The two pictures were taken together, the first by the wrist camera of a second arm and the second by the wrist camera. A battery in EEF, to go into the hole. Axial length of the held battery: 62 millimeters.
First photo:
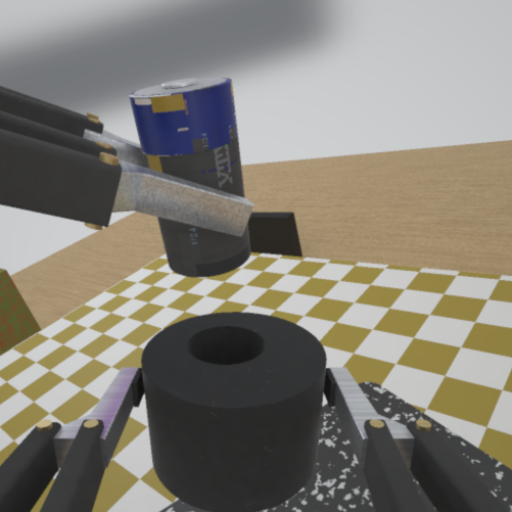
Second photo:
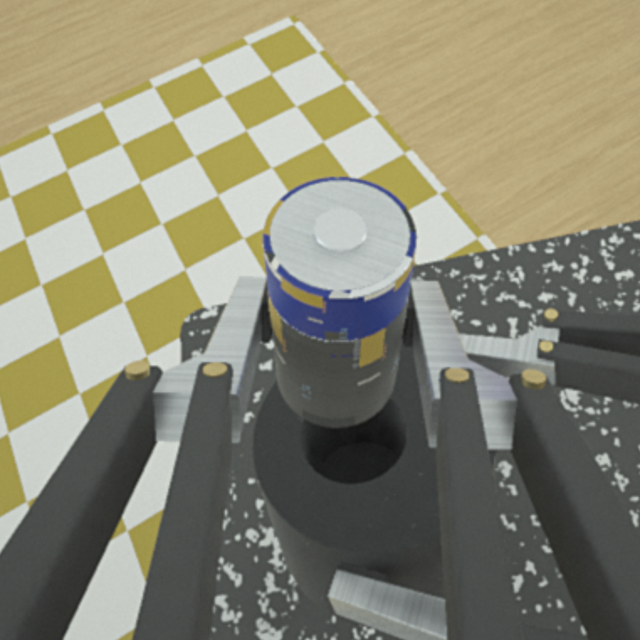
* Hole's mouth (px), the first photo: [226, 343]
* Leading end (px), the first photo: [209, 257]
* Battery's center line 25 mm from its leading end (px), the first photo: [199, 196]
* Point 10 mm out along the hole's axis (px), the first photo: [225, 323]
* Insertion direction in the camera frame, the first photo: [0.01, 0.91, 0.41]
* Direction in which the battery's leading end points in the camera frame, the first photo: [0.12, 0.82, 0.55]
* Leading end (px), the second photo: [336, 370]
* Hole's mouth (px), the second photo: [353, 432]
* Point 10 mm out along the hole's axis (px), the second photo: [350, 414]
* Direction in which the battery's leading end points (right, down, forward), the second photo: [-0.03, 0.68, 0.73]
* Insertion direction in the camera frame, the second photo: [0.09, 0.79, 0.60]
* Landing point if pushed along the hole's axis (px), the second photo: [349, 449]
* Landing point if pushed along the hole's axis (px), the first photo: [212, 344]
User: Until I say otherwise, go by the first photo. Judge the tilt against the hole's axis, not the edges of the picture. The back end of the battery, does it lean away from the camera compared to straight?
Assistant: No
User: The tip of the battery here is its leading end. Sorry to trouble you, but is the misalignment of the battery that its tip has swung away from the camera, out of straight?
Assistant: Yes
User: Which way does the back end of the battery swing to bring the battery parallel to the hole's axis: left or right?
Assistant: Right
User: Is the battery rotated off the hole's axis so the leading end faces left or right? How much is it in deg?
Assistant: 7° right
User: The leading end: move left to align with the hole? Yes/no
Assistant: No
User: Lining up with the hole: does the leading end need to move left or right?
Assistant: Right
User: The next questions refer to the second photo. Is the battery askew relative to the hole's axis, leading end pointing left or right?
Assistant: Left
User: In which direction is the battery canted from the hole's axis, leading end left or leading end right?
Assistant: Left
